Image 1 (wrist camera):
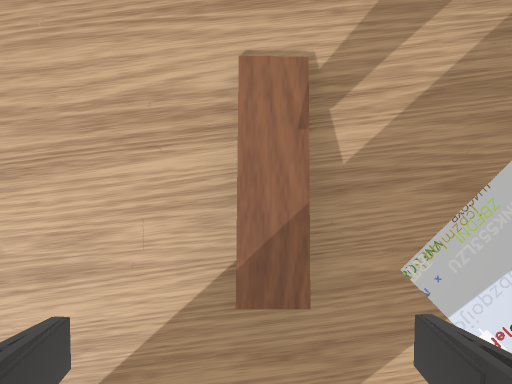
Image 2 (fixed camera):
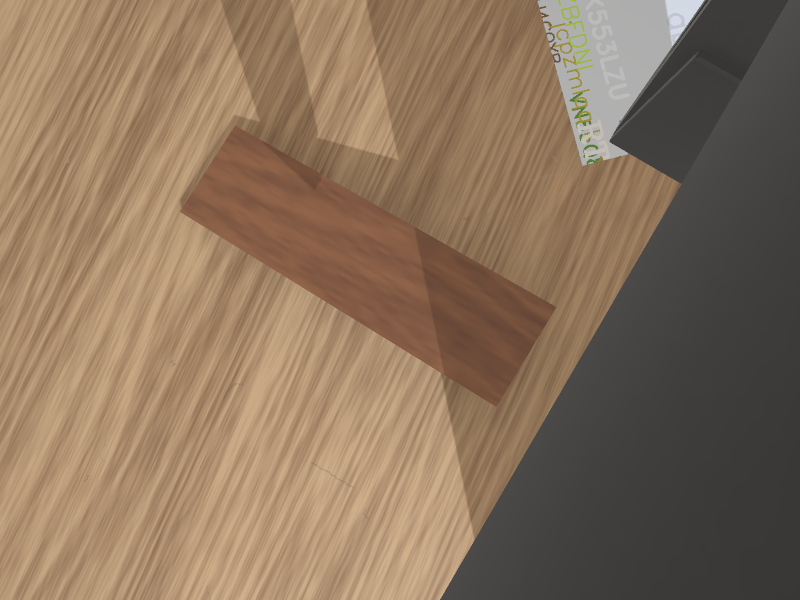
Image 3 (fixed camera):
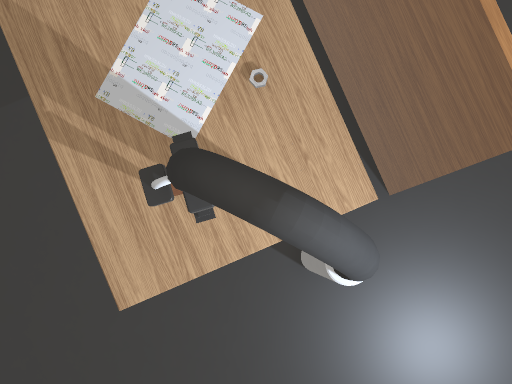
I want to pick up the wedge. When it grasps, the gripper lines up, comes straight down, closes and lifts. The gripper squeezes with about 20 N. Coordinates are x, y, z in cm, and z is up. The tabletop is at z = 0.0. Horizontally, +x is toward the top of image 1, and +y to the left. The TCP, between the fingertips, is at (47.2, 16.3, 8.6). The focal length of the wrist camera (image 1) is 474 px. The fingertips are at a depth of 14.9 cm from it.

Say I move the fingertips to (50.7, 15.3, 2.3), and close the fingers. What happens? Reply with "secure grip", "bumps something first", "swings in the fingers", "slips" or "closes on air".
closes on air
